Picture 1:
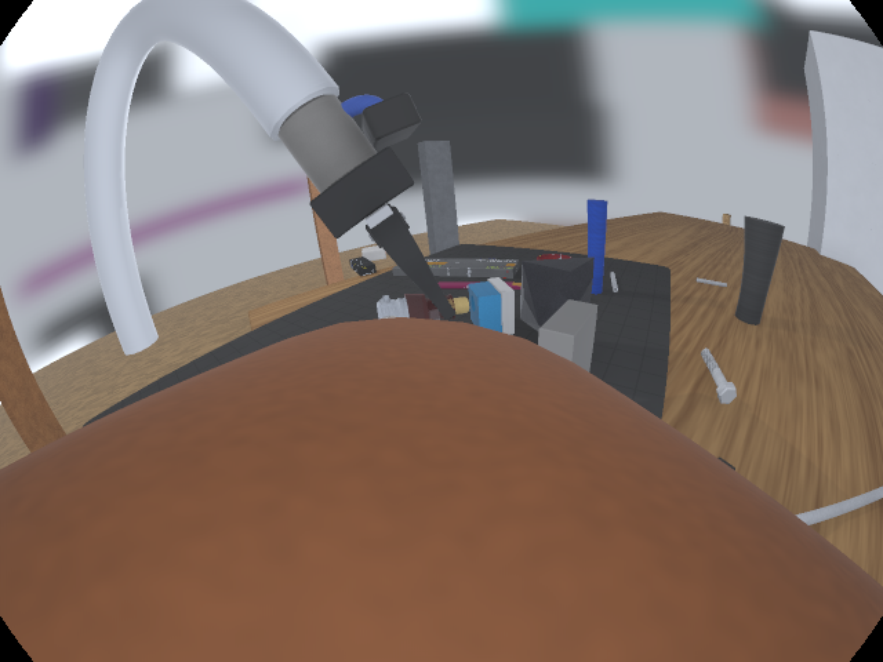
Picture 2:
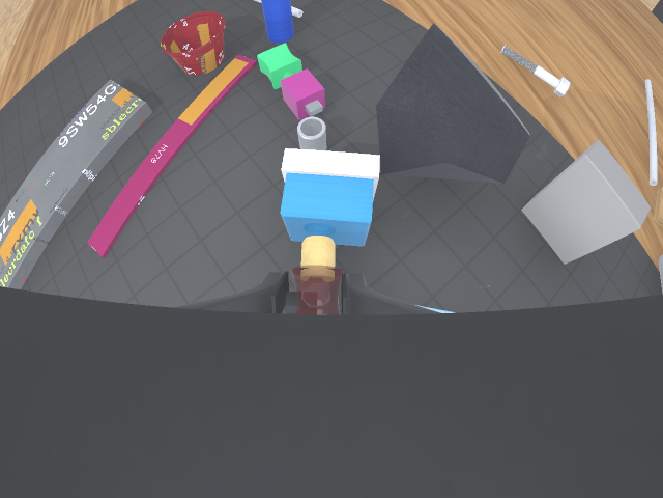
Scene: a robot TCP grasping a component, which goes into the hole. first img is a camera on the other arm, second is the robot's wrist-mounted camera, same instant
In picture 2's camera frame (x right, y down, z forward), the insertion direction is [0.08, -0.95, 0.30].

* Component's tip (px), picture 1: [467, 304]
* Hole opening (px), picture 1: [472, 303]
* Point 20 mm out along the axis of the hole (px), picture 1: [449, 307]
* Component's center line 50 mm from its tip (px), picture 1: [408, 313]
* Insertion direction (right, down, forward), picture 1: [0.98, -0.15, 0.09]
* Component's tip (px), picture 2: [318, 240]
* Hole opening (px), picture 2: [319, 229]
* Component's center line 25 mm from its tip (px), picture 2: [317, 300]
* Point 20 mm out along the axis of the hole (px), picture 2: [314, 276]
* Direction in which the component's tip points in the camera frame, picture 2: [0.01, -0.94, 0.33]
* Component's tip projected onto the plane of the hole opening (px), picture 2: [319, 229]
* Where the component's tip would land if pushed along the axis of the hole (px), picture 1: [472, 303]

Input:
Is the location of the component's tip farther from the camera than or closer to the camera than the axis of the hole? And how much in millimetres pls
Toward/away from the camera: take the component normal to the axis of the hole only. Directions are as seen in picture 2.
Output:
0 mm

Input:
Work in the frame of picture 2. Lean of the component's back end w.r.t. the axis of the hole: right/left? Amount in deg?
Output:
Right, 4°
